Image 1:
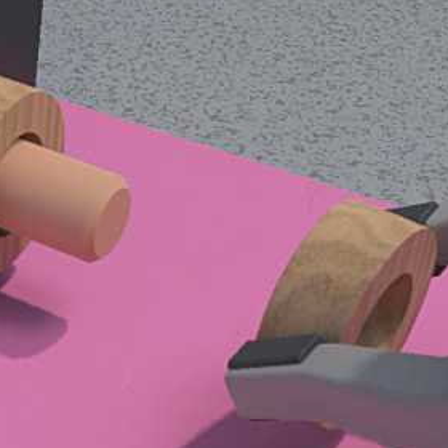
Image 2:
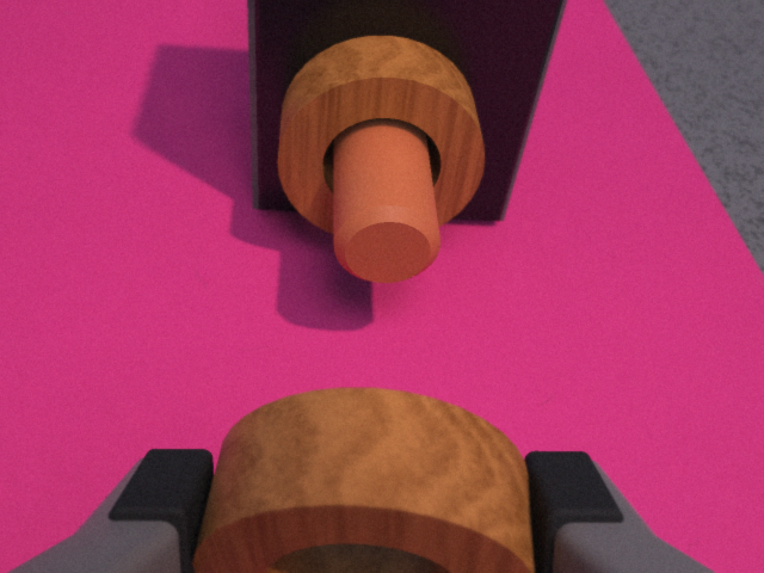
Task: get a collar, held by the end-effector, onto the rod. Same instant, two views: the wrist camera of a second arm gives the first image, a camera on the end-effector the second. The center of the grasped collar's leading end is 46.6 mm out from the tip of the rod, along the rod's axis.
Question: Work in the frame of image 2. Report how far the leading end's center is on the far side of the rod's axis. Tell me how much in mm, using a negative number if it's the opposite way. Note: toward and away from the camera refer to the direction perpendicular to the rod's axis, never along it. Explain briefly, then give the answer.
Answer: Image 2: leading end at (372, 477), rod at (387, 253)
Image 1: leading end at (309, 299), rod at (112, 222)
Let g be the gap along the axis, d the offset away from image 2's camera, and s the offset to the right in image 2
s ≈ -4.3 mm
In image 2 it looks 30.3 mm out along the axis: 0.7 g + 0.71 d + 0.02 s = 30.3
In image 1 it looks 0.2 mm across the axis (down is positive): 0.76 d - 0.65 s = 0.2
Solving: g = 46.9 mm, d = -3.4 mm
Final answer: -3.4

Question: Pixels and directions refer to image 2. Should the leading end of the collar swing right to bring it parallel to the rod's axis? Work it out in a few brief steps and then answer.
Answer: Leading end at (372, 477)
10 mm back along its center line: (366, 547)
If it were straight, that would be at (375, 547)
The difference has a component of 8.8 px left
At about 7.82 px/mm, that's 8.8 / 7.82 = 1.1 mm
Its back end leans asin(1.1 / 10) = 6° that way, so its leading end points right
Final answer: No
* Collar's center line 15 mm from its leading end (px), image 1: (378, 330)
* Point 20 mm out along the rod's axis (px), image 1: (196, 254)
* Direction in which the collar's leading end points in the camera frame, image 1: [-0.76, -0.45, 0.46]
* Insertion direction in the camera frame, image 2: [-0.05, -0.73, 0.68]
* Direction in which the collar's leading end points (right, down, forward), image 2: [0.06, -0.72, 0.69]
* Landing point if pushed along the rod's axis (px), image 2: (363, 241)
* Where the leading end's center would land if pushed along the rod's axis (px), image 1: (103, 220)
